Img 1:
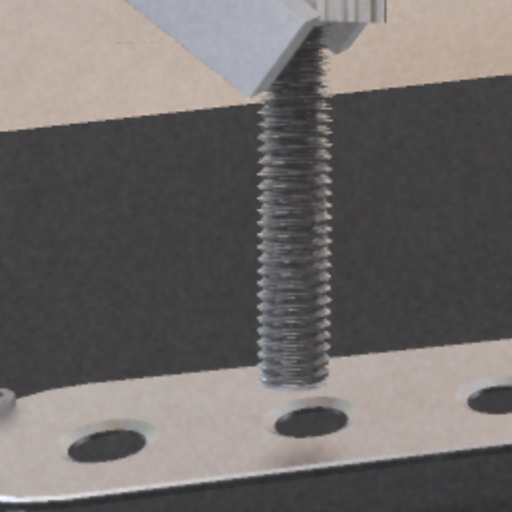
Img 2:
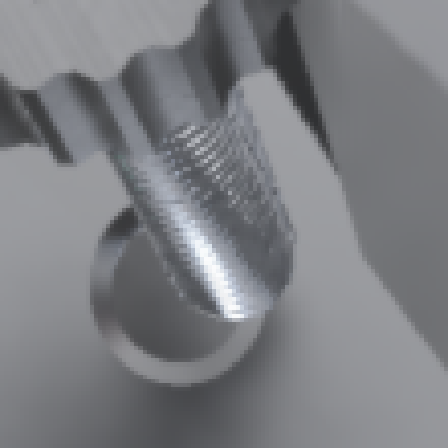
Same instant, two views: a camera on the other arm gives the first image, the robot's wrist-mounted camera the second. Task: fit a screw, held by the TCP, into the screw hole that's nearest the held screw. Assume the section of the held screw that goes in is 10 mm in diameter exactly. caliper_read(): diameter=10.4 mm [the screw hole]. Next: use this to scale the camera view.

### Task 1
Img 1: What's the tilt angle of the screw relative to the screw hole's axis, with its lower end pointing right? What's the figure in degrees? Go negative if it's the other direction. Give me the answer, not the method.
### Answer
-5
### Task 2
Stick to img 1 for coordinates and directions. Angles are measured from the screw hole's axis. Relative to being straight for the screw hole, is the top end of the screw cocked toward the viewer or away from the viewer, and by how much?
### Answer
Away from the viewer, 9°
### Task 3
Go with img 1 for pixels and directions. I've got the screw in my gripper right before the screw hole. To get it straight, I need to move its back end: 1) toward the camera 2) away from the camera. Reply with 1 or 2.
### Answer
1
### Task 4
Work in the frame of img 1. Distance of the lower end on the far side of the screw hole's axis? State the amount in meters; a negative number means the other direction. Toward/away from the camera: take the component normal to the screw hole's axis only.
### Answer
-0.0036
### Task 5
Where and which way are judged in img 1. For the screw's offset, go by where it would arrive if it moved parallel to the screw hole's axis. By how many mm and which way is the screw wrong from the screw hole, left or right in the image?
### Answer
1.9 mm left
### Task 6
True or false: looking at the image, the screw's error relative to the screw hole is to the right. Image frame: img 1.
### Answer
False
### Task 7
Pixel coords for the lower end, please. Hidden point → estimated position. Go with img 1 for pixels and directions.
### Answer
(293, 383)
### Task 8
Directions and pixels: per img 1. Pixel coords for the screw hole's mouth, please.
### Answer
(311, 416)
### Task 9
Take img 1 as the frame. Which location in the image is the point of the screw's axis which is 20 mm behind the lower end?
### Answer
(294, 241)
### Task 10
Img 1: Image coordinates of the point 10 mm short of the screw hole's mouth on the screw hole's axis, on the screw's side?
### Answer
(305, 352)
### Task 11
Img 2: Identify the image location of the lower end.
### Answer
(232, 252)
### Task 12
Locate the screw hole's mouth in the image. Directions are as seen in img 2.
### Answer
(177, 284)
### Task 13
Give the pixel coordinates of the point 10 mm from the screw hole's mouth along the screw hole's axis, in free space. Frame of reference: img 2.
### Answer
(177, 238)
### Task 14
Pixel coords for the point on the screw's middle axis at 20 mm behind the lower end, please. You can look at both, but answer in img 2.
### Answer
(187, 149)
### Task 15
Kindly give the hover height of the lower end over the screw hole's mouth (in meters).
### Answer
0.0070
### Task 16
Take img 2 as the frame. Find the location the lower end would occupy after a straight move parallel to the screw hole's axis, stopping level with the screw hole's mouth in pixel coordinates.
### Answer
(230, 284)
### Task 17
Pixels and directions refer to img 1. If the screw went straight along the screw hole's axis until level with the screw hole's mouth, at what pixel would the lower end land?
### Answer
(297, 428)
